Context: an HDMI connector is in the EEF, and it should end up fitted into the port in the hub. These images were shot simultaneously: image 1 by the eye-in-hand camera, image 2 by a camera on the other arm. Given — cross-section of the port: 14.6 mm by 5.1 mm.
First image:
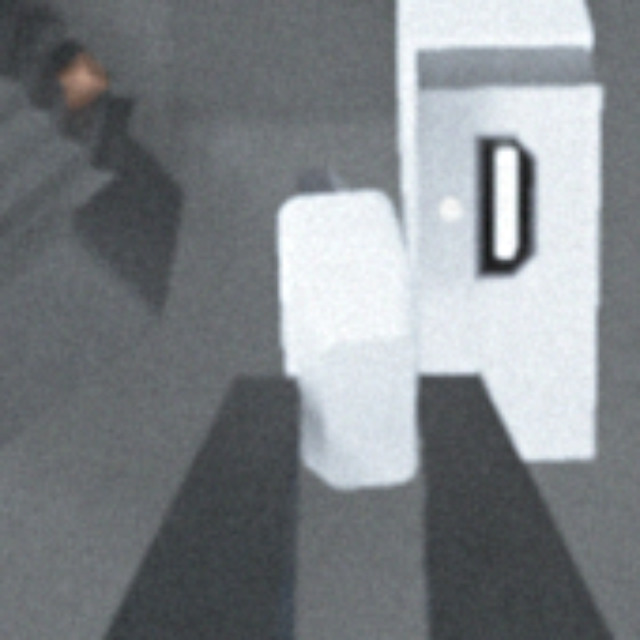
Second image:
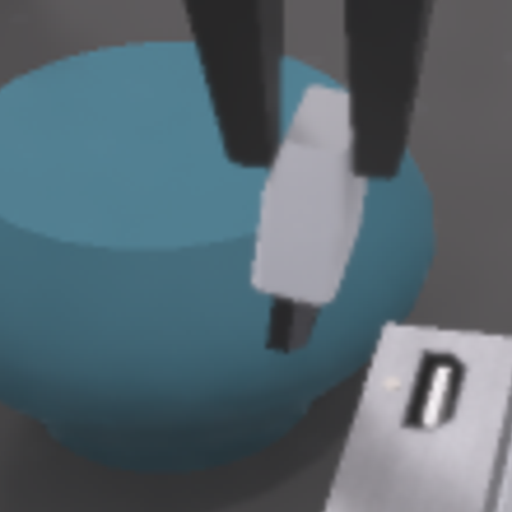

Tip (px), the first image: (324, 235)
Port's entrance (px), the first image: (506, 207)
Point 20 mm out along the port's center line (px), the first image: (523, 319)
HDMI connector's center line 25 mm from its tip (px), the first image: (363, 389)
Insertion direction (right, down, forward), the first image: [0.01, -0.31, 0.95]
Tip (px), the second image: (297, 319)
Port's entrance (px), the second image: (436, 390)
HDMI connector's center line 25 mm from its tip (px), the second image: (323, 142)
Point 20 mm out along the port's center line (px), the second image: (437, 249)
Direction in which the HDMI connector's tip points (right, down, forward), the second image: [-0.14, 0.88, 0.45]
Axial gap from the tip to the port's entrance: 7.2 mm
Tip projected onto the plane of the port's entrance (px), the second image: (298, 368)
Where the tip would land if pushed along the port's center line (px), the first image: (326, 197)
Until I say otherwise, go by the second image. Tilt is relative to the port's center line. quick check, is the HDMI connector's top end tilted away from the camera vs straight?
no
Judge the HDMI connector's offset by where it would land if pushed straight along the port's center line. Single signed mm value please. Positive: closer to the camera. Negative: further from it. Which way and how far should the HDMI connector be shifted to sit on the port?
4.7
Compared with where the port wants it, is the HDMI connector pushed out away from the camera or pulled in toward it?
Pushed out
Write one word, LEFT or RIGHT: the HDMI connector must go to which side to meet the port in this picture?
RIGHT
